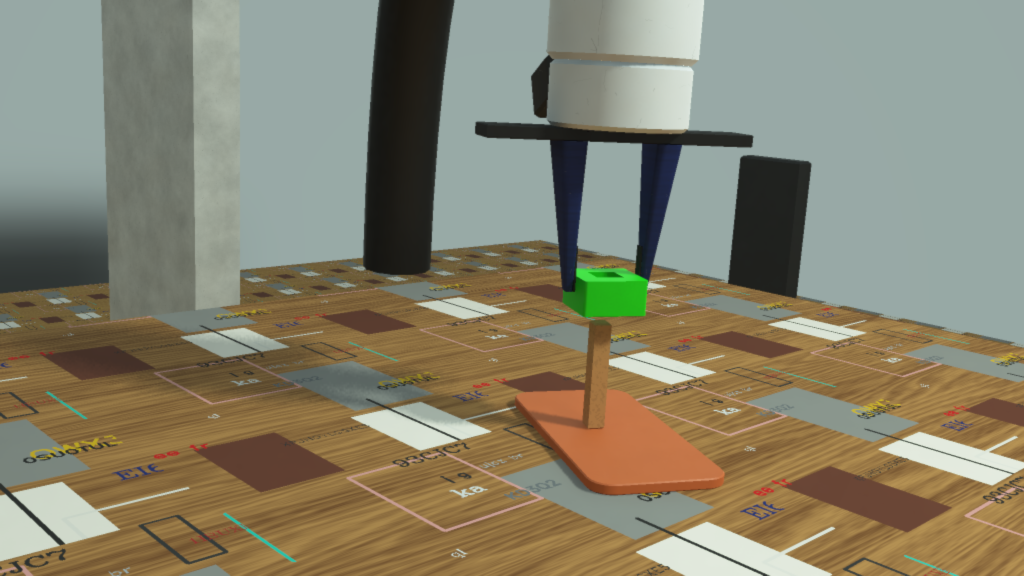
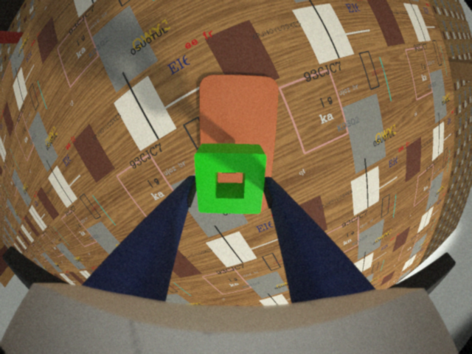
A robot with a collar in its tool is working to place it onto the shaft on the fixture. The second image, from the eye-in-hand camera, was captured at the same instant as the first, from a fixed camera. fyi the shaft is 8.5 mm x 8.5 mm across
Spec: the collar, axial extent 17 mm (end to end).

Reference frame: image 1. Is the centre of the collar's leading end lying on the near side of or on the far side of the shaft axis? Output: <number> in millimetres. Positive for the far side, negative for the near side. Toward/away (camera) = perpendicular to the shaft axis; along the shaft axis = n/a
0.3
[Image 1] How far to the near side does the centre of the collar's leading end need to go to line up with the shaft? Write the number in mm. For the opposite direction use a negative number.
0.3
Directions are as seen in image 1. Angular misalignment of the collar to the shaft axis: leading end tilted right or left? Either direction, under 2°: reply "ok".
ok
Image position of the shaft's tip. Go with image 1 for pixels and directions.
[600, 321]
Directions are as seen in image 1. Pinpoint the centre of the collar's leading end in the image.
[603, 309]
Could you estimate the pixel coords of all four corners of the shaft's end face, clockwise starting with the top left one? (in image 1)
[591, 320], [604, 320], [609, 323], [596, 323]
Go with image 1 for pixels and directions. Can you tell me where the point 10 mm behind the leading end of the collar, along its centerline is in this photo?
[604, 289]
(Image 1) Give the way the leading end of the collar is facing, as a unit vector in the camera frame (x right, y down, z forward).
[-0.05, 0.98, 0.21]
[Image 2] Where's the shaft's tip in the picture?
[229, 167]
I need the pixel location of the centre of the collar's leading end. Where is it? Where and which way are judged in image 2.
[230, 171]
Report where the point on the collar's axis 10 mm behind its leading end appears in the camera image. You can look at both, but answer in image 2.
[230, 179]
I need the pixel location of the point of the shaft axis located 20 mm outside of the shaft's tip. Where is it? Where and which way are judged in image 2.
[228, 182]
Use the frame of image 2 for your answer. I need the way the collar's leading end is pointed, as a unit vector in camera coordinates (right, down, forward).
[0.00, -0.40, 0.91]
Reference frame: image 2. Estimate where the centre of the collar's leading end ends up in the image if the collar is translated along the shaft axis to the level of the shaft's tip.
[230, 167]
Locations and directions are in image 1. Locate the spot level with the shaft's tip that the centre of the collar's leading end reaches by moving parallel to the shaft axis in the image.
[602, 321]
